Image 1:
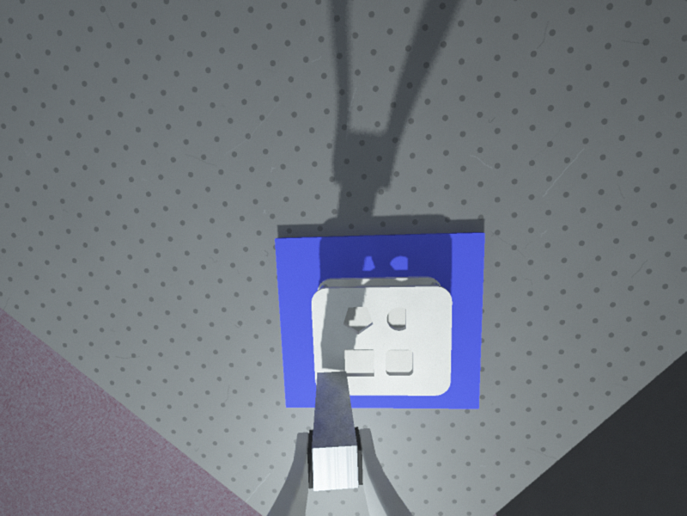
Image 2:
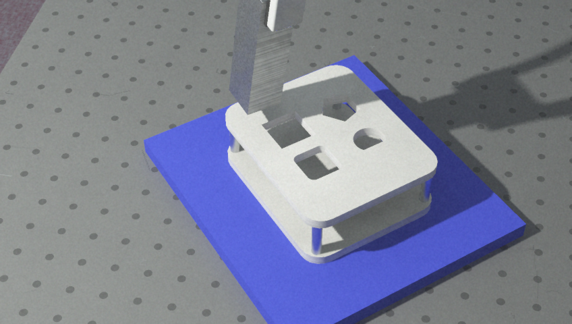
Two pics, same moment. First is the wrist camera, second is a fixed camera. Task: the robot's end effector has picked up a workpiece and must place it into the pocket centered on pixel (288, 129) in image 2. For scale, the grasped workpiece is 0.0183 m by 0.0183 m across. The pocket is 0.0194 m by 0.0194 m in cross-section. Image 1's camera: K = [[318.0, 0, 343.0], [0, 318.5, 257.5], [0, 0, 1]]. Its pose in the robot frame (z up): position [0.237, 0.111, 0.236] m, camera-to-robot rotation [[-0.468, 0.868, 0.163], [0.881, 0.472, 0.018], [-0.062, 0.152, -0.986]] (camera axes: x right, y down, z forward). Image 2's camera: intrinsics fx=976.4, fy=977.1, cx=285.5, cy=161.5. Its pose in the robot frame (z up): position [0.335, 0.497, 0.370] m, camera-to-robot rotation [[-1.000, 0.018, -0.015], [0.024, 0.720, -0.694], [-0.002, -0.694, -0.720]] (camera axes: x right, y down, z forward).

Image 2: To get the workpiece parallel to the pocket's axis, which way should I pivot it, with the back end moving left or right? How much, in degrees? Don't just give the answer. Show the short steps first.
Tip at [254, 96]
30 mm back along its center line: [260, 51]
If it were straight, that would be at [253, 48]
The difference has a component of 7.7 px right
At about 2.17 px/mm, that's 7.7 / 2.17 = 3.5 mm
Its back end leans asin(3.5 / 30) = 7° that way, so its tip points left
Answer: left, 7°

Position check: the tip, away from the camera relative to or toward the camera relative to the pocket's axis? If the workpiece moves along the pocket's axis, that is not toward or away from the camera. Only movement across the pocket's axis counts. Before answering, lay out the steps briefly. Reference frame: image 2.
Image 2: tip at [254, 96], pocket at [288, 129]
Image 1: tip at [332, 385], pocket at [359, 362]
Let g be the gap along the axis, d the offset away from image 2's camera, and s the offset to the right in image 2
s ≈ -16.2 mm
In image 2 it looks 15.7 mm out along the axis: 0.72 g + 0.7 d + 0.02 s = 15.7
In image 1 it looks -16.5 mm across the axis (right is positive): -0.89 d + 0.46 s = -16.5
Solving: g = 12.4 mm, d = 10.2 mm
Answer: away

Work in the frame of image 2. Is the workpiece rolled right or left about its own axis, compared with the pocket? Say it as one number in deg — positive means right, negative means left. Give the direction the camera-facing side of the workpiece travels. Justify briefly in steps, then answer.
Across its tip, its midline runs from [238, 102] to [270, 91]
Matched to the pocket, that would run from [238, 102] to [270, 91]
So it's rolled about 0°
Answer: 0

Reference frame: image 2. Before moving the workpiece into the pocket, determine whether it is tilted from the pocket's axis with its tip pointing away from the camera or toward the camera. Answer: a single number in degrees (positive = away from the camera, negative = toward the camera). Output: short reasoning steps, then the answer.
If it were straight, the workpiece would be seen about 48° from end-on
It's seen about 44° from end-on
Its back end leans 48 - 44 = 4° toward the camera, so its tip points away from the camera
Answer: 4

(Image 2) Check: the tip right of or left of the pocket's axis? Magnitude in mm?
left, 16.2 mm
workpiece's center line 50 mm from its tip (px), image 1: [334, 436]
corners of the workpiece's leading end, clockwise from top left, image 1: [317, 372], [346, 370], [347, 398], [318, 400]
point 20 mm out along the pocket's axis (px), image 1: [358, 379]
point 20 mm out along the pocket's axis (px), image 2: [288, 98]
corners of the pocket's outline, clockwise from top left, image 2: [261, 124], [295, 110], [316, 134], [281, 148]
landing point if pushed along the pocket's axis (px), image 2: [255, 115]
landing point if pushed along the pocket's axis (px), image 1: [334, 375]

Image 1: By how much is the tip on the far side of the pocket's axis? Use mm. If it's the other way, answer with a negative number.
11.0
